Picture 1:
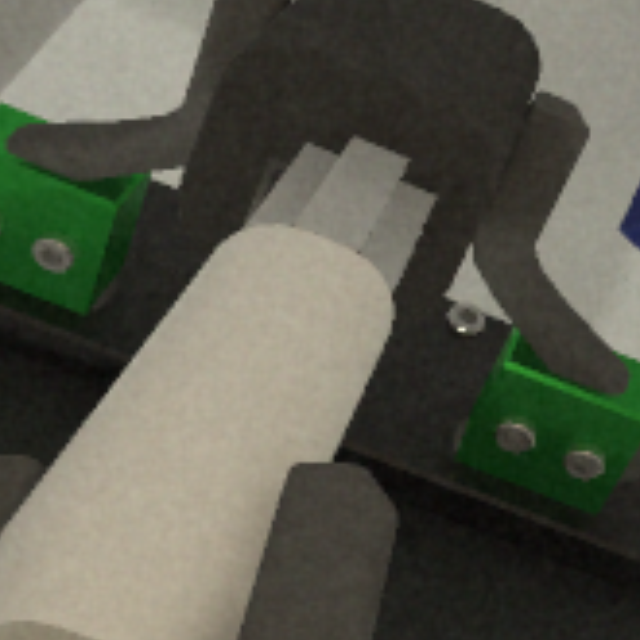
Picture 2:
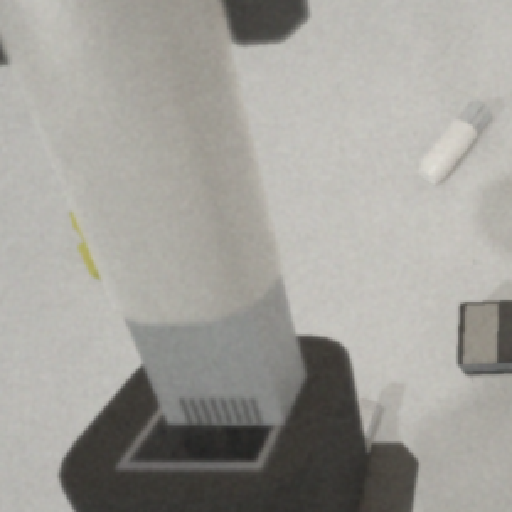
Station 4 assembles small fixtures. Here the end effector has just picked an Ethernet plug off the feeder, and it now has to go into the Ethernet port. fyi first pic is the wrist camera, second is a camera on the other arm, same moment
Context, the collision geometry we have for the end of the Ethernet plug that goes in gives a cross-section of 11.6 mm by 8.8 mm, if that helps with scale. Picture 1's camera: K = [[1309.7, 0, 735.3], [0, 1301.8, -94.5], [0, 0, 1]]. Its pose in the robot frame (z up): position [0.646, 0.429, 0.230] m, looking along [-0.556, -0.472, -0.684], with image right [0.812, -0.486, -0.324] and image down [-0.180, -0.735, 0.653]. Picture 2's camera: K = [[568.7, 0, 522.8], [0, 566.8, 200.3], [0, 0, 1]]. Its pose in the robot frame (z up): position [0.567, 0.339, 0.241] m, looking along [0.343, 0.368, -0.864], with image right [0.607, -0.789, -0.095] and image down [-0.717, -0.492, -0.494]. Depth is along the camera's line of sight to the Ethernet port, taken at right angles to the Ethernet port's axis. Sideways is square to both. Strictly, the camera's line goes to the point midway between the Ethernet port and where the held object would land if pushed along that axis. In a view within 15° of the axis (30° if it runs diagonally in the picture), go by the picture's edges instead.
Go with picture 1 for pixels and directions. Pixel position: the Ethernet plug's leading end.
(359, 199)
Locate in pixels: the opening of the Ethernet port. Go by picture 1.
(329, 230)
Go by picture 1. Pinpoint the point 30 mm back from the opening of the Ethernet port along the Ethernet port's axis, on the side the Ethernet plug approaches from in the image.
(182, 464)
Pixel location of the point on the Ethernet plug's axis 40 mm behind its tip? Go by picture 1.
(147, 554)
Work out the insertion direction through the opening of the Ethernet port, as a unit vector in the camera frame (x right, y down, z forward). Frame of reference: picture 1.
[0.01, -0.25, 0.97]
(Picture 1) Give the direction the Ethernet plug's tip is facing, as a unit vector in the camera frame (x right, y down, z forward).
[0.01, -0.27, 0.96]
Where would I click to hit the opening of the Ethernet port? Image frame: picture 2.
(210, 431)
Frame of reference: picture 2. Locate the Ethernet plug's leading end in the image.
(240, 400)
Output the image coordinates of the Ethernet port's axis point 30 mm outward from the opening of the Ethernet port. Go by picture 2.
(113, 153)
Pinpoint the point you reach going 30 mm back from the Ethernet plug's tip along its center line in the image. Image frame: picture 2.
(155, 135)
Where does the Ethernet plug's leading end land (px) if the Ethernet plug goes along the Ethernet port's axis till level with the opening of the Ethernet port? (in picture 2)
(241, 402)
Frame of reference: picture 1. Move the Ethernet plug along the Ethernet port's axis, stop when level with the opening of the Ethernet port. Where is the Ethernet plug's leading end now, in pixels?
(360, 198)
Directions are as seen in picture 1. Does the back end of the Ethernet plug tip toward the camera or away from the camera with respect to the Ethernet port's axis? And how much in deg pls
Away, 1°
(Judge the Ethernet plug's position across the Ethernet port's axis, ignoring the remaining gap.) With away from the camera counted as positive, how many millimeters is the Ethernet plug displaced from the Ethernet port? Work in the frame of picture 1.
-4.0 mm
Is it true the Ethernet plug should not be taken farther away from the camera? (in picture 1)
No
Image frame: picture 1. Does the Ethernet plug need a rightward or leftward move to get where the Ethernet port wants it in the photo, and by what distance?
Leftward, 0.8 mm
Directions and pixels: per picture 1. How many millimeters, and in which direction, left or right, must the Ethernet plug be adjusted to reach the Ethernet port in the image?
0.8 mm, left
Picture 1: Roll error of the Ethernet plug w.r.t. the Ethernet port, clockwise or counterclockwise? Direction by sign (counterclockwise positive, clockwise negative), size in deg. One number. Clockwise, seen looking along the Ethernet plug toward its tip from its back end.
0
